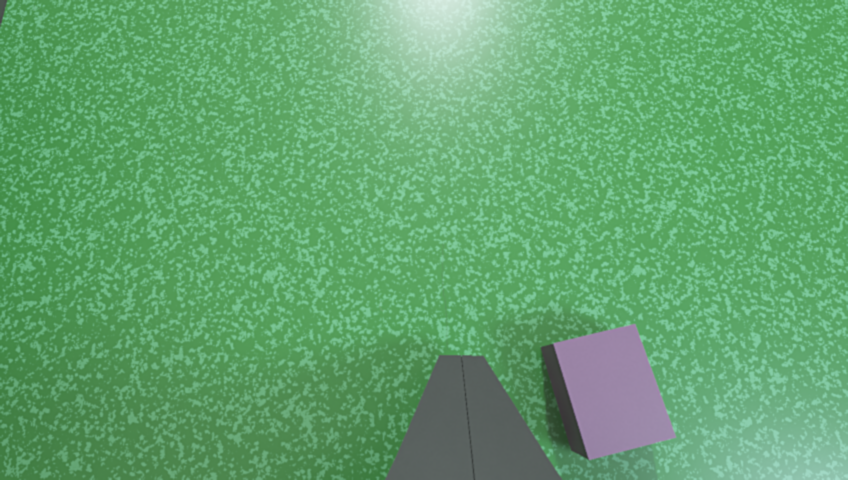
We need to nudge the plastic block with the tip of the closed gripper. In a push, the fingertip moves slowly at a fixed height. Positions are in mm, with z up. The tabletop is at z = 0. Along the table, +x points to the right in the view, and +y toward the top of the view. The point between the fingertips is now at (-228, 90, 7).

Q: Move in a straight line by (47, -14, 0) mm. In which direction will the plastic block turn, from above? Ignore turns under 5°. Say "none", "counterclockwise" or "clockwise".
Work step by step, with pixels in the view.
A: The push goes from (460, 370) to (626, 423).
In the view, it goes mostly right.
The center of mass is at (602, 388).
The push's line passes below the center of mass.
Pushing right, below the center of mass, turns it counterclockwise.
Answer: counterclockwise
